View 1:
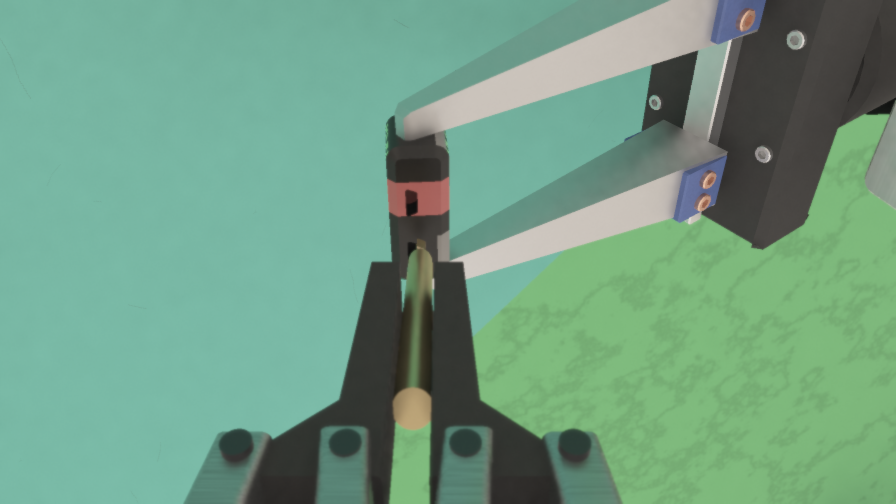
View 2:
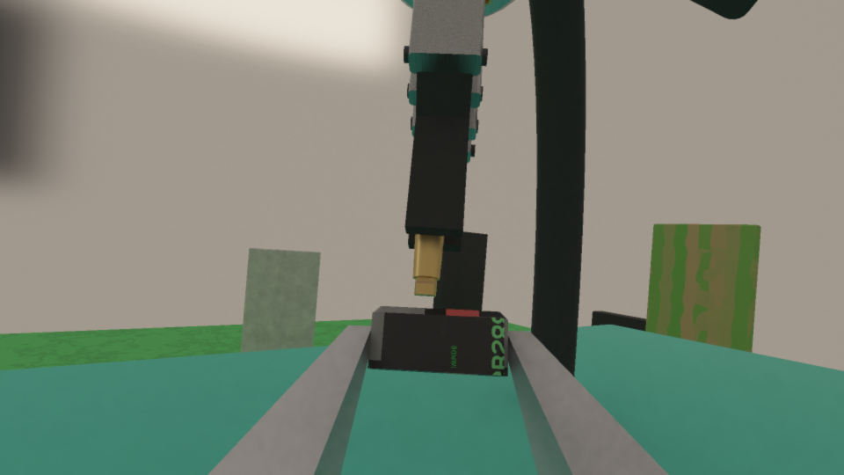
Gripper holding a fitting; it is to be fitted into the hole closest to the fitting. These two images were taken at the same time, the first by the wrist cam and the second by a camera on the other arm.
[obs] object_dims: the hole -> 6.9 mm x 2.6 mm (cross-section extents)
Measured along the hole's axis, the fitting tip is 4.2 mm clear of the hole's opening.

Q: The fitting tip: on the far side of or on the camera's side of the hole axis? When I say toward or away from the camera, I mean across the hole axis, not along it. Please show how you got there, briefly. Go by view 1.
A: View 1: leading end at (421, 249), hole at (413, 253)
View 2: leading end at (424, 295), hole at (408, 310)
Let g be the gap along the axis, d the offset away from view 1's camera, and s the offset to the right in view 1
s ≈ 1.7 mm
In view 1 it looks -0.8 mm out along the axis: 0.62 g + 0.79 d - 0.01 s = -0.8
In view 2 it looks 4.5 mm out along the axis: 0.99 g - 0.01 d + 0.15 s = 4.5
Solving: g = 4.2 mm, d = -4.3 mm
Answer: camera's side
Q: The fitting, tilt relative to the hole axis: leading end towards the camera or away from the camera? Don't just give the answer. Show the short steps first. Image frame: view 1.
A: If it were straight, the fitting would be seen about 38° from end-on
It's seen about 36° from end-on
Its rear end leans 38 - 36 = 2° towards the camera, so its leading end points away from the camera
Answer: away
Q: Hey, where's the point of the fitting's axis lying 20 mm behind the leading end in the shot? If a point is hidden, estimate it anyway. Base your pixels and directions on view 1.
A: (417, 310)
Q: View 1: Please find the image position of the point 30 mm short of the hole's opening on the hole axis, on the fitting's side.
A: (418, 349)
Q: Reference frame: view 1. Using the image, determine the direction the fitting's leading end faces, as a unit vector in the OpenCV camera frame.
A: [0.00, -0.59, 0.81]
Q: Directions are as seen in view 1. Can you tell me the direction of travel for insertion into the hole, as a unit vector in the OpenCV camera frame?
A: [-0.07, -0.61, 0.79]
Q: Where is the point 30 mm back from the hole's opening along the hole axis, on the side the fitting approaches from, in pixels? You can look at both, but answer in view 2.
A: (414, 209)
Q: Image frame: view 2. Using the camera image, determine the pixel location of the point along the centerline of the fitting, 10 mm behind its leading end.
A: (427, 260)
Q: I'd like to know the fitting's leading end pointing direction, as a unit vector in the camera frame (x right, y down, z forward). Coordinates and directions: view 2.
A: [-0.09, 0.93, -0.36]
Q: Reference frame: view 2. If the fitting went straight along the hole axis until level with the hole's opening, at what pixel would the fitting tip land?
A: (423, 310)
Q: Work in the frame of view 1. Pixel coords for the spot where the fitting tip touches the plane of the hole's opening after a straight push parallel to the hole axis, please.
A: (420, 237)
